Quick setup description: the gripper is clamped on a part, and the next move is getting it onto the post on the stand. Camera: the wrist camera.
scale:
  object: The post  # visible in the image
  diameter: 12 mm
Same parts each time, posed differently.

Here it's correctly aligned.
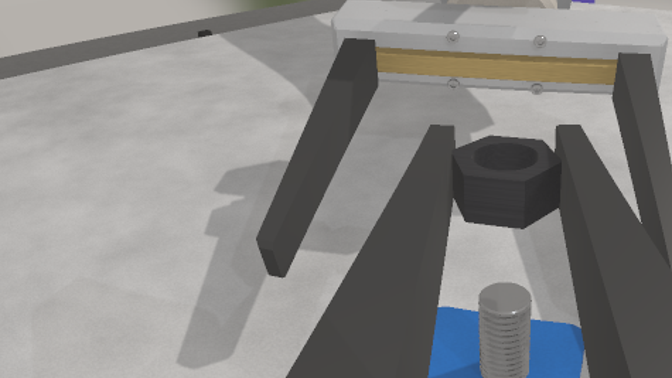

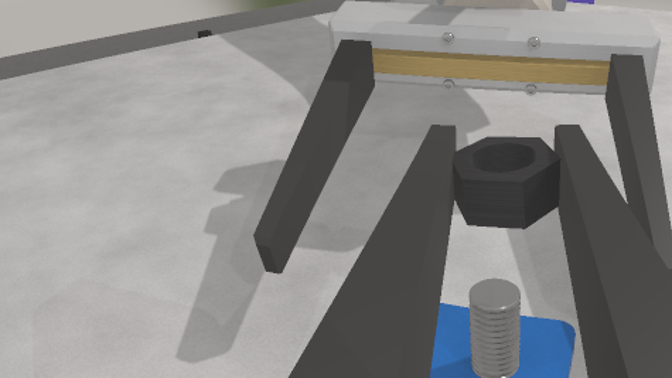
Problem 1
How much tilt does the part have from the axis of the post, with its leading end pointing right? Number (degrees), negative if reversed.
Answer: 4
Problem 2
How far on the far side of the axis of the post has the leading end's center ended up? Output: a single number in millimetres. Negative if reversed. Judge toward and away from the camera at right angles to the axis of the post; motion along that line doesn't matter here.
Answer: -3
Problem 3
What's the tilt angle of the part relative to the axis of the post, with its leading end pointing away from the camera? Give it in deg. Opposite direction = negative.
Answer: 1

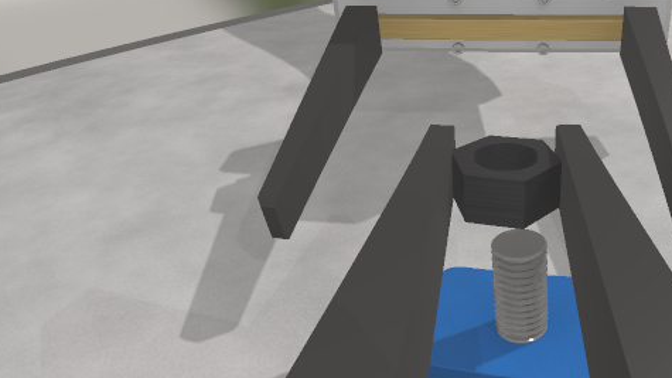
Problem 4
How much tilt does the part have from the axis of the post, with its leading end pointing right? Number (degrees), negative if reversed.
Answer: -3
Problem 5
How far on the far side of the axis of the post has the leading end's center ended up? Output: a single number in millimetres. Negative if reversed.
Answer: 0
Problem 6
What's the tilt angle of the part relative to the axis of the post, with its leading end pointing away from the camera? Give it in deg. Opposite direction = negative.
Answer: -1

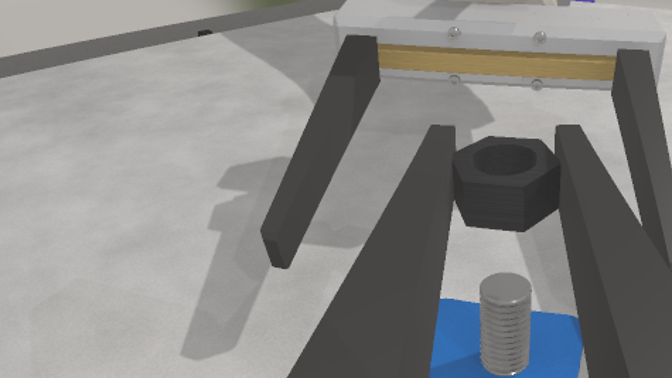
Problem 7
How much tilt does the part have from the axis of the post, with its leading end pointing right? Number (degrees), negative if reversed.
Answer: 2
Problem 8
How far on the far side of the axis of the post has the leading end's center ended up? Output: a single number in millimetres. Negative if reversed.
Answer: -2
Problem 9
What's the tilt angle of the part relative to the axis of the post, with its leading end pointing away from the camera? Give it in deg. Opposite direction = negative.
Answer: 3

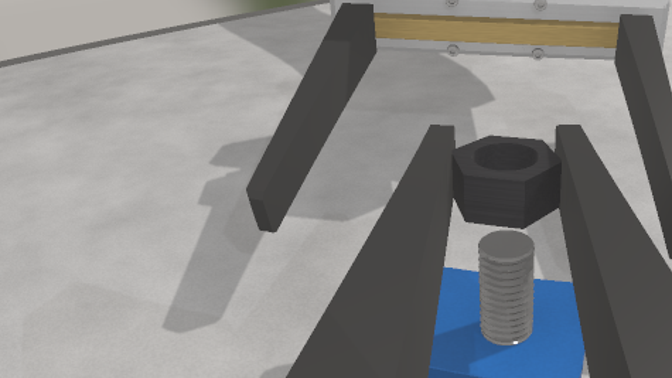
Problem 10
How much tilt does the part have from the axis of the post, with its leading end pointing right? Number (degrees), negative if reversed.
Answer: -1
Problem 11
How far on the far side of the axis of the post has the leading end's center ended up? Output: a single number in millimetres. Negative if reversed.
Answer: 0
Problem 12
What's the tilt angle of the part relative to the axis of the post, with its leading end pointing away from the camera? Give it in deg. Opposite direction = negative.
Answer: 0

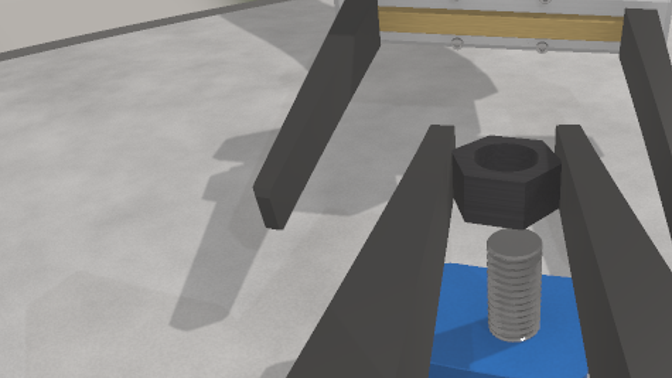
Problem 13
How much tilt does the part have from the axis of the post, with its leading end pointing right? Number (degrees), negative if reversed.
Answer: -1
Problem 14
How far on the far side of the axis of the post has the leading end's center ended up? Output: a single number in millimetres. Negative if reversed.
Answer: 0
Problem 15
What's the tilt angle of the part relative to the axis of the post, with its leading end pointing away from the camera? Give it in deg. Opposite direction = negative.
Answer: -1

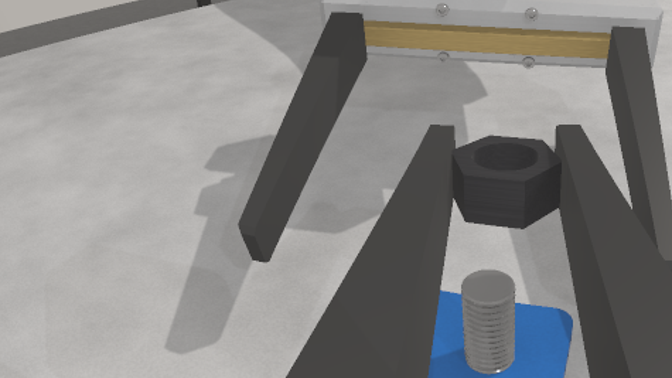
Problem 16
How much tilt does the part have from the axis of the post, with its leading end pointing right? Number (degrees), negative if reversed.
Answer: 0
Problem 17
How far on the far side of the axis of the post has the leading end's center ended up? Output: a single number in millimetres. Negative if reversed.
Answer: 2
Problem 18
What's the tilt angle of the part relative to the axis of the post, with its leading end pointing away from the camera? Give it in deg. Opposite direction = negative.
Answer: -4

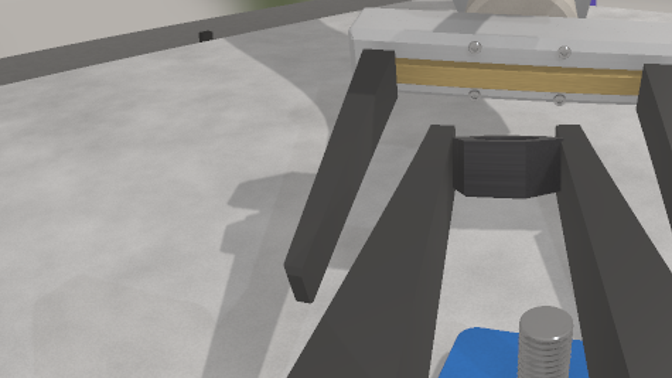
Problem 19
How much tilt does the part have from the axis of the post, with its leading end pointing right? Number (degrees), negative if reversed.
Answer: 1
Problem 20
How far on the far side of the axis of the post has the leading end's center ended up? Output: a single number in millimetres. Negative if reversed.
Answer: 3
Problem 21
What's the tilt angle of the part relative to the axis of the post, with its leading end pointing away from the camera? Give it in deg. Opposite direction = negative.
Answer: -19
